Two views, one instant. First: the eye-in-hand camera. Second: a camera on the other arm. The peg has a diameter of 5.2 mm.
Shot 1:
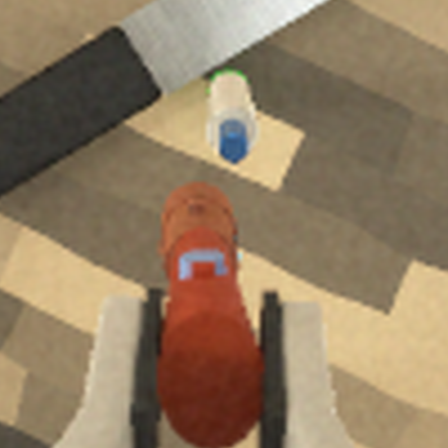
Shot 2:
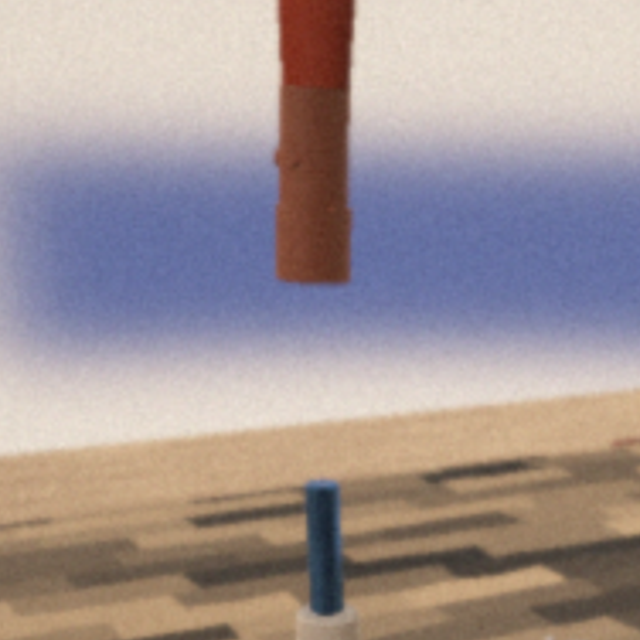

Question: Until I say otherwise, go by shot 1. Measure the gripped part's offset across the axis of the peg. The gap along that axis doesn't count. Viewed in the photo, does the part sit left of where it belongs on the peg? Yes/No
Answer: Yes
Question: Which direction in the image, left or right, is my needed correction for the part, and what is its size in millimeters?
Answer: Right, 5.4 mm
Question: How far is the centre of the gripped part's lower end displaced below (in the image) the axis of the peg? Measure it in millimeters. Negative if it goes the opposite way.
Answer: 5.1
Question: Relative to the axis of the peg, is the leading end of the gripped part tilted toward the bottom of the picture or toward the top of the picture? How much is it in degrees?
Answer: up, 2°
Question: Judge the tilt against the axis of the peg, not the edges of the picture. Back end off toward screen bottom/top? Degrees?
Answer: Toward screen bottom, 2°
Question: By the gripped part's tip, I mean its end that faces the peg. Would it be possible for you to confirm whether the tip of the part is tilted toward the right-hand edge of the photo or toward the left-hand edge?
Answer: It is tilted toward the left-hand edge.
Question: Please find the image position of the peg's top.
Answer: [234, 148]
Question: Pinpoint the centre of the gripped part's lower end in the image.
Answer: [197, 215]
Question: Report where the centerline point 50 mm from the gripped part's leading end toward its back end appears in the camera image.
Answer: [208, 348]
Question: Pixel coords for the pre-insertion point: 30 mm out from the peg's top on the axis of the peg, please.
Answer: [236, 181]
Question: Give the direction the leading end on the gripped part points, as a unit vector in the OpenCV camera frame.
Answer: [-0.03, -0.19, 0.98]
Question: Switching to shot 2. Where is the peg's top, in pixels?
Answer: [321, 482]
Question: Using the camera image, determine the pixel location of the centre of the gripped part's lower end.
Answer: [313, 280]
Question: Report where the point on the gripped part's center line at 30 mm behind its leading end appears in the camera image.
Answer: [316, 31]
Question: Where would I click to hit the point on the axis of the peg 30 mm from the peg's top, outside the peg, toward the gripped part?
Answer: [312, 271]
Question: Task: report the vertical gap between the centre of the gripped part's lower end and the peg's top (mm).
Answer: 29.5 mm
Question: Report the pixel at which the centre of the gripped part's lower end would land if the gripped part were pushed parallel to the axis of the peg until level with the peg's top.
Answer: [322, 496]
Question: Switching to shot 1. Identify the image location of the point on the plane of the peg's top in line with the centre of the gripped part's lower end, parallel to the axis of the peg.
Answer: [201, 178]
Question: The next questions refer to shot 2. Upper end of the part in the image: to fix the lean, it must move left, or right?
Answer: left
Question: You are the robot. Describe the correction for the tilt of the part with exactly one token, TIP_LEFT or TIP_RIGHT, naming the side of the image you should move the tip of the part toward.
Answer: TIP_RIGHT
